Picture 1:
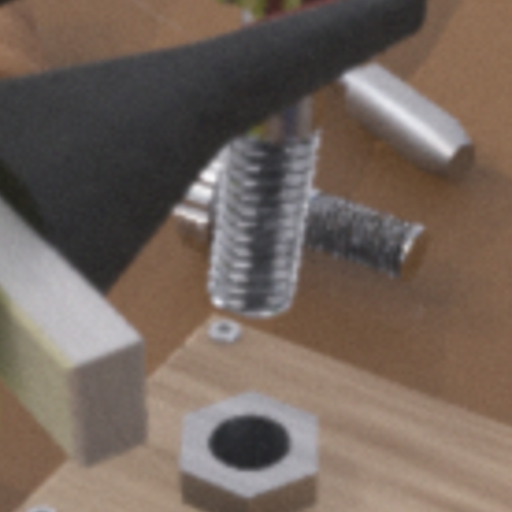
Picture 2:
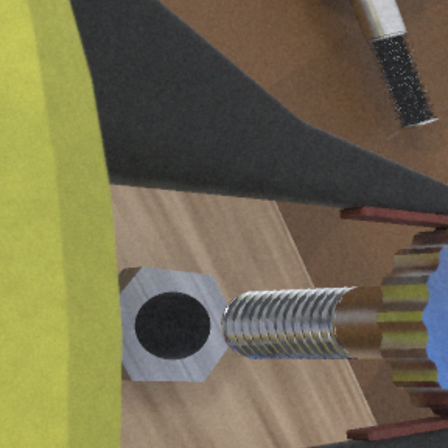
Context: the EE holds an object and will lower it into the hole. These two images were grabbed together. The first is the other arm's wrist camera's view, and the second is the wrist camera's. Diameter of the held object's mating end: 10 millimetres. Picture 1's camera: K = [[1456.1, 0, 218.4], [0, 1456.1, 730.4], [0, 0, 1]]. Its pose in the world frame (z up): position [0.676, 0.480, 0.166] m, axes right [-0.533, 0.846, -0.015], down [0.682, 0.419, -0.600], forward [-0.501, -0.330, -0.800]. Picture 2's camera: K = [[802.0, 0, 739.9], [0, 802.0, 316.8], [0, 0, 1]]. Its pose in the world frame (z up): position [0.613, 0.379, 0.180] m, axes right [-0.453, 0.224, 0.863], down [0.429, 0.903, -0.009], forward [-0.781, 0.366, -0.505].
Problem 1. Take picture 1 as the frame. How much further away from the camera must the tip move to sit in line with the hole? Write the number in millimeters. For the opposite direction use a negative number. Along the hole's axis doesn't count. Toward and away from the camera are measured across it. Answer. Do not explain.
0

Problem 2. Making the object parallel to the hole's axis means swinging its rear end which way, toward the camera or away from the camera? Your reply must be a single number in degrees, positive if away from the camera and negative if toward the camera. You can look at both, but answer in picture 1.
-5

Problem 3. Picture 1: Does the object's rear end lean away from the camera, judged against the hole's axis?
Yes

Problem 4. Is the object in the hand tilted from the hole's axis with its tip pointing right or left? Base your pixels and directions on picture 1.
Left

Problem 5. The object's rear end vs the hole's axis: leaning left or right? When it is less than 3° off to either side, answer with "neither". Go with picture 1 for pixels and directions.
Right

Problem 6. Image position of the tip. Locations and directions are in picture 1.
(250, 297)

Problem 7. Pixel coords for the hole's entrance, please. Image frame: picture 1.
(249, 442)

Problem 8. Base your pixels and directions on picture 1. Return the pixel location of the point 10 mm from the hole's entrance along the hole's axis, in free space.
(250, 380)

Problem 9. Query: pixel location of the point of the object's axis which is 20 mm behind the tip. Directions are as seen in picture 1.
(273, 129)

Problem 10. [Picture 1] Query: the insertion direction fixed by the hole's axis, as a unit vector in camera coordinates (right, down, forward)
[0.02, 0.60, 0.80]

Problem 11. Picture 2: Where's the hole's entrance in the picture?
(174, 325)

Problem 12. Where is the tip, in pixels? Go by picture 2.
(252, 325)

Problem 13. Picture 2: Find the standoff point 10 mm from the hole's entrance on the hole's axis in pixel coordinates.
(207, 325)

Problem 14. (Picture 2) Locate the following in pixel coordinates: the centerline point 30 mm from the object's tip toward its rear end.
(415, 321)

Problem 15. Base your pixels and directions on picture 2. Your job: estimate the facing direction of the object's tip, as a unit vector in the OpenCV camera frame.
[-0.93, 0.02, 0.37]

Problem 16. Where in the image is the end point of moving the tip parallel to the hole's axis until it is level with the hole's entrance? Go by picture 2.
(174, 325)

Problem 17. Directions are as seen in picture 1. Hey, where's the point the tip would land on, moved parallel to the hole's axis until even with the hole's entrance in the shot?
(249, 442)
